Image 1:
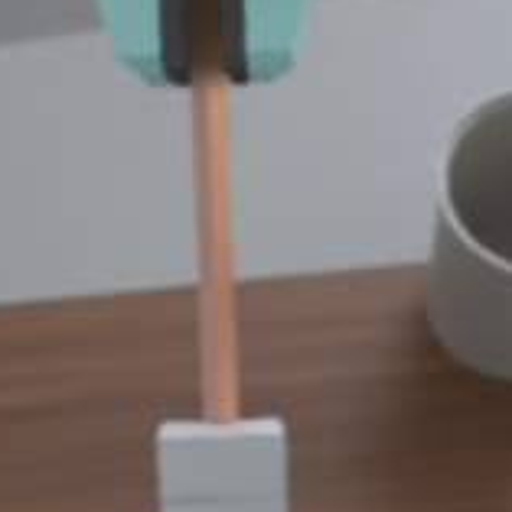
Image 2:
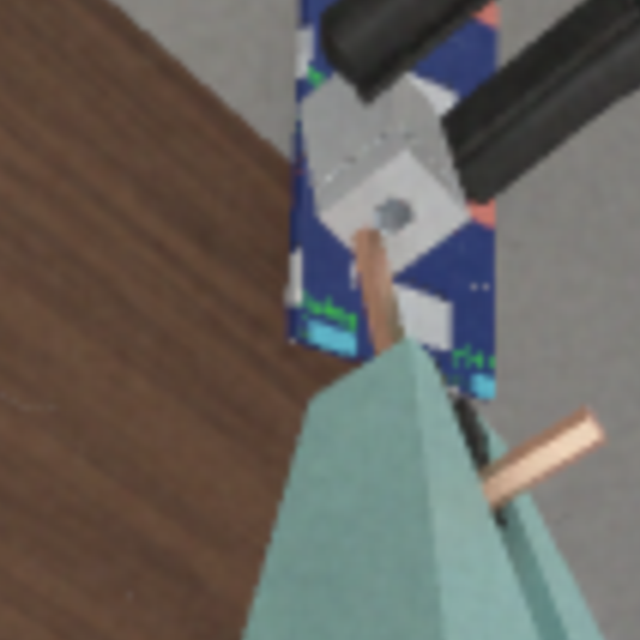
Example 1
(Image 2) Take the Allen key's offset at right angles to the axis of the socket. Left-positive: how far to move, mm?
-3.0 mm

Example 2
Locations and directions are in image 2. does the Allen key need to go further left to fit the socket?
no

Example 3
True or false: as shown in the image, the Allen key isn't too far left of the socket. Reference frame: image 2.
False

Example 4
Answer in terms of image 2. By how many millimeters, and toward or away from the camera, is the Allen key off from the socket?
1.5 mm away from the camera.
